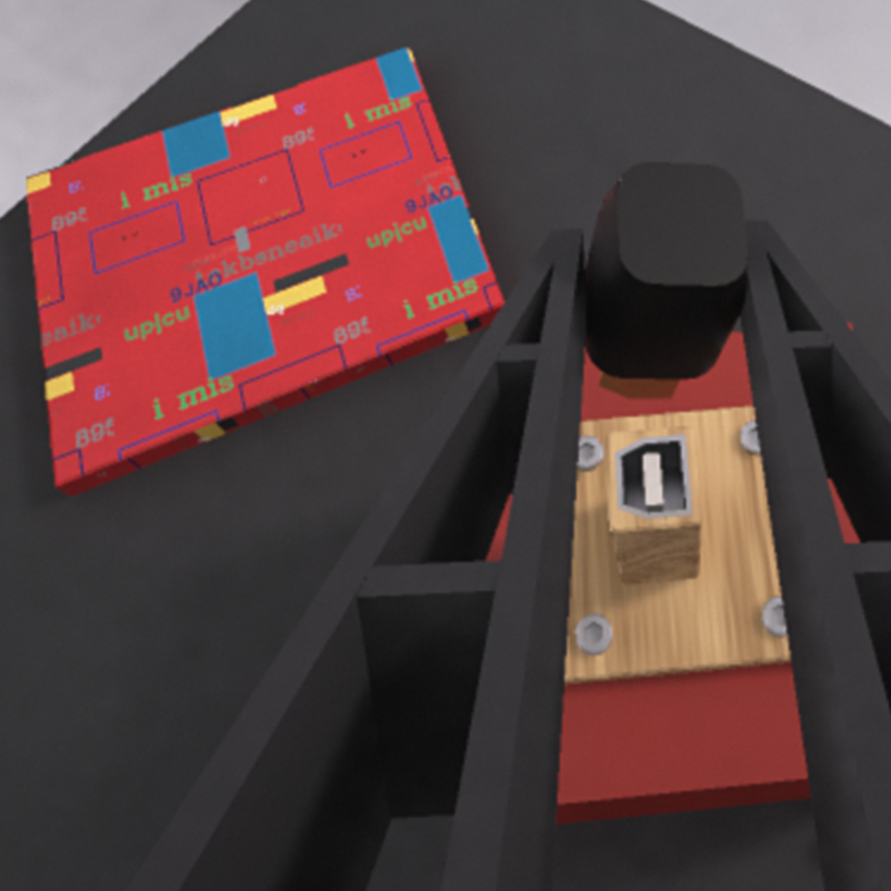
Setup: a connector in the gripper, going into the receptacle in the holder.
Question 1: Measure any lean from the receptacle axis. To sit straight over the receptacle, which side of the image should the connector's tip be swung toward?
Right
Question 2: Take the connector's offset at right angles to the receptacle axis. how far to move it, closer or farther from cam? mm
closer, 0.7 mm
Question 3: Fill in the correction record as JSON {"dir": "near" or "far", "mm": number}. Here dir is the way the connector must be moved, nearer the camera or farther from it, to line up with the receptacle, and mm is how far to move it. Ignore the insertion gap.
{"dir": "near", "mm": 0.7}
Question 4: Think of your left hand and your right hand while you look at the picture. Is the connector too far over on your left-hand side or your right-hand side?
It's too far over on the left-hand side.
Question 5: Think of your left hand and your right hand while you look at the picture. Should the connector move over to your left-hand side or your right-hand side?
It should move over to the right-hand side.
